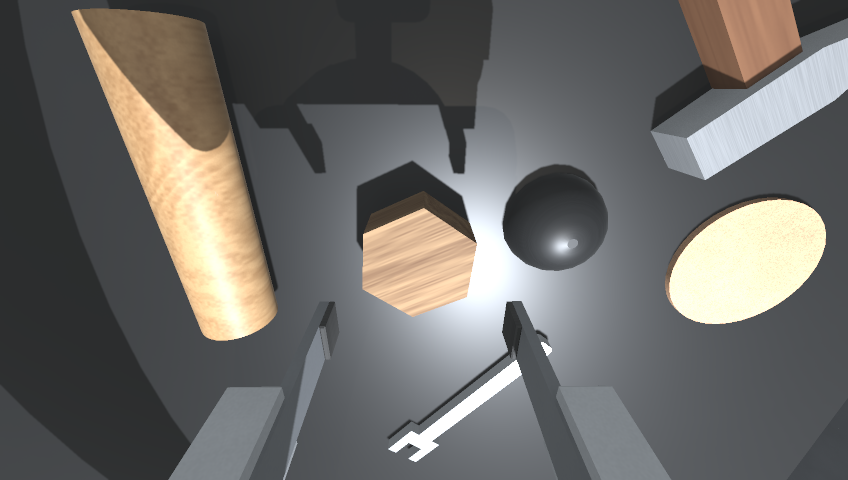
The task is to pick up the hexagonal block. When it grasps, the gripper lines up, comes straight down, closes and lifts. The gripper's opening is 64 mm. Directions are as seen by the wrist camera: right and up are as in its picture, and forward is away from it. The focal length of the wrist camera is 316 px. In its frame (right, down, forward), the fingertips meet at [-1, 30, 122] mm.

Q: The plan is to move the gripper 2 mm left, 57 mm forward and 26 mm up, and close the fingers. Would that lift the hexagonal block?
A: Yes
